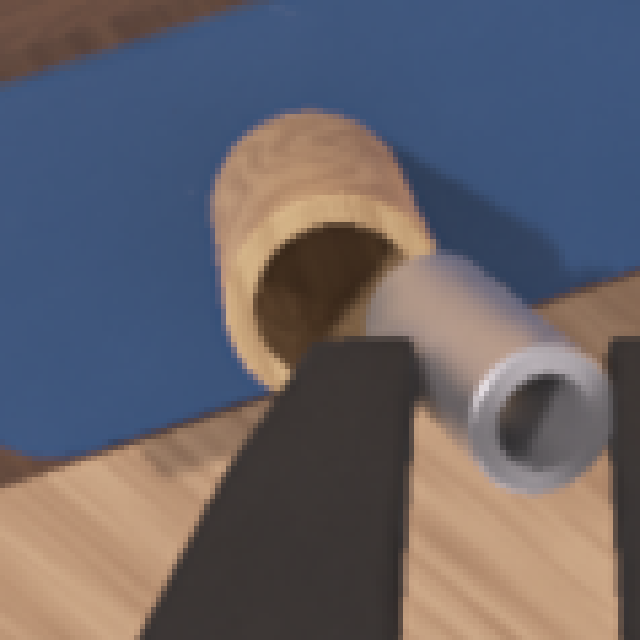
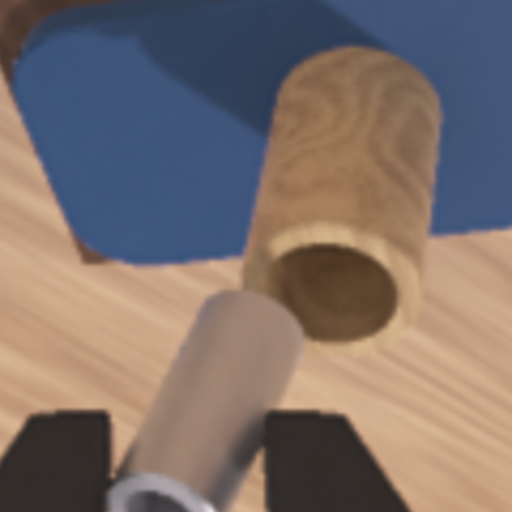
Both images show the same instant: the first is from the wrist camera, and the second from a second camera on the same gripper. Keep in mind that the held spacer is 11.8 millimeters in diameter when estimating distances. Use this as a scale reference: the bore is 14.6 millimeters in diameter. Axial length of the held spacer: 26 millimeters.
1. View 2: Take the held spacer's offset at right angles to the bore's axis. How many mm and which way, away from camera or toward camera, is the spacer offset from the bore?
1 mm away from the camera.
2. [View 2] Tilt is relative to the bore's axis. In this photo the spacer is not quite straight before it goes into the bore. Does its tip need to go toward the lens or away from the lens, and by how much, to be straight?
Away from the lens, 2°
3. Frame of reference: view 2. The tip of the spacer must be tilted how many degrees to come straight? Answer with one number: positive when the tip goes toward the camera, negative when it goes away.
-2°
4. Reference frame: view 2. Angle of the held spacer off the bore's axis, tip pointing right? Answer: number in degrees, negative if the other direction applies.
11
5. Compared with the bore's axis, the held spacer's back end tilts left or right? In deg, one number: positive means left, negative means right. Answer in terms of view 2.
11
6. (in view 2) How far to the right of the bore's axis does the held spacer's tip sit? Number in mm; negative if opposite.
-7
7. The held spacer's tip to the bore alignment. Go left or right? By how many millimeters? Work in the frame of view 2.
Right, 7 mm
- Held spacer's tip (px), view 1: (432, 320)
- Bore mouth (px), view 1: (337, 303)
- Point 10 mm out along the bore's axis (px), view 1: (348, 341)
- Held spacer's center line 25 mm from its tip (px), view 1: (539, 417)
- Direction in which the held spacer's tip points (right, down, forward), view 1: [-0.35, -0.29, 0.89]
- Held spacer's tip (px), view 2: (251, 331)
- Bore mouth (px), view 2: (329, 294)
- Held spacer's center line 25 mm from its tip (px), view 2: (165, 509)
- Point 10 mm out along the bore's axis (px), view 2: (319, 361)
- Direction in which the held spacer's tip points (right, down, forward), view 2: [0.35, -0.70, 0.62]
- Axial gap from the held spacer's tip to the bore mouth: 7 mm
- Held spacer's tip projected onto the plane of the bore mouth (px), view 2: (259, 288)
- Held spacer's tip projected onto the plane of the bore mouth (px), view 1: (422, 296)
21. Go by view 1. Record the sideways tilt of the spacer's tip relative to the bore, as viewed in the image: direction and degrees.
Left, 11°
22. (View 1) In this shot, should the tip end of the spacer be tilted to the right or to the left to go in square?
It should be tilted to the right.
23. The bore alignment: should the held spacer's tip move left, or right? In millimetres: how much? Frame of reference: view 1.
Left, 7 mm
